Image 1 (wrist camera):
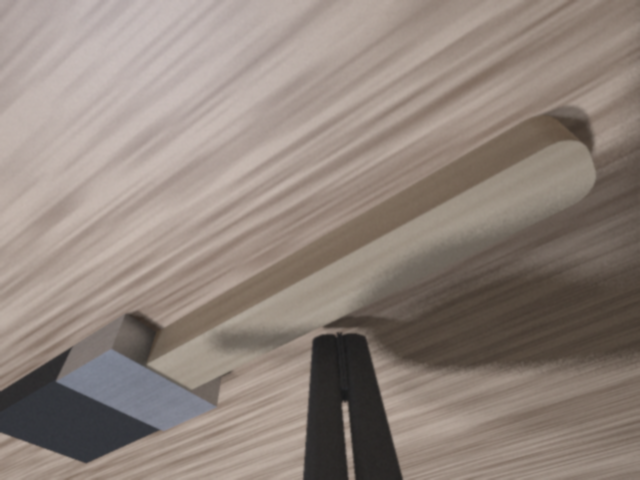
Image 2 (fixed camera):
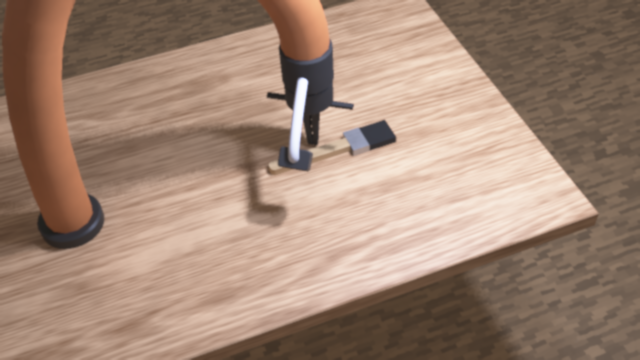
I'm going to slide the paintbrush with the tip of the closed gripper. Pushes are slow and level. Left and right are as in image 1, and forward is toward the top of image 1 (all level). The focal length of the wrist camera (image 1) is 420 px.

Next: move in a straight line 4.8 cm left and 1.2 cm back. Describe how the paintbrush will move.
It slides along with almost no turn.

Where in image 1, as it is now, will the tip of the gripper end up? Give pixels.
(190, 368)

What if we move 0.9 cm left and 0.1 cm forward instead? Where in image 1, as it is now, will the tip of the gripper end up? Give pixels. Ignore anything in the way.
(310, 339)
